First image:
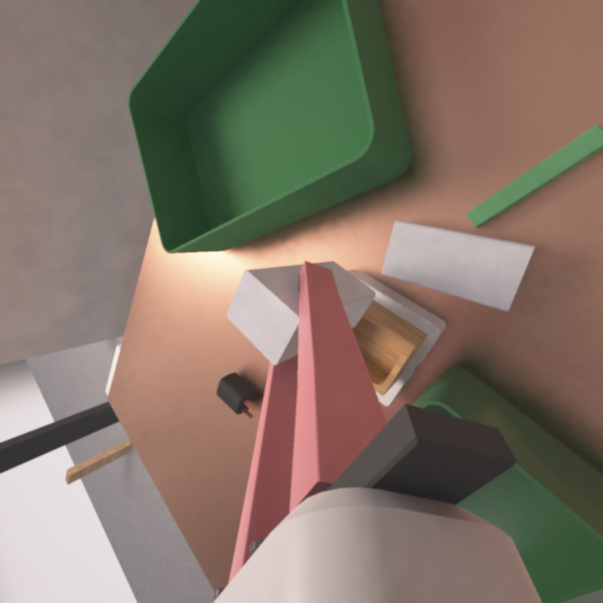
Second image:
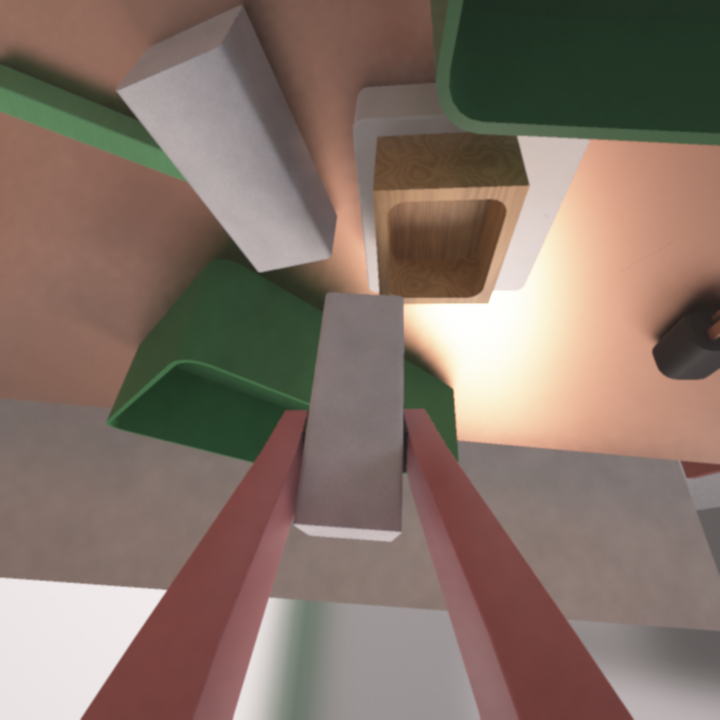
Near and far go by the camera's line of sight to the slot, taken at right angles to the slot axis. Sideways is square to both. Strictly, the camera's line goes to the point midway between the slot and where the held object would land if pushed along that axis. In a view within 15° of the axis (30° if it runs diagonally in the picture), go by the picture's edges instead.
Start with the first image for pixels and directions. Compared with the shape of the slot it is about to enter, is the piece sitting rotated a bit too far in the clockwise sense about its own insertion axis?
Yes
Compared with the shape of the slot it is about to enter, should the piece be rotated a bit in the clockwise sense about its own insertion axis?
No
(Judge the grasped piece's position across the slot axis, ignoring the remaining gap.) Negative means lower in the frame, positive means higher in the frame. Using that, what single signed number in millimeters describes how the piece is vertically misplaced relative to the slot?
+39.2 mm
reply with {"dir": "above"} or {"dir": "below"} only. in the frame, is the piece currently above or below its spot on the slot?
{"dir": "above"}
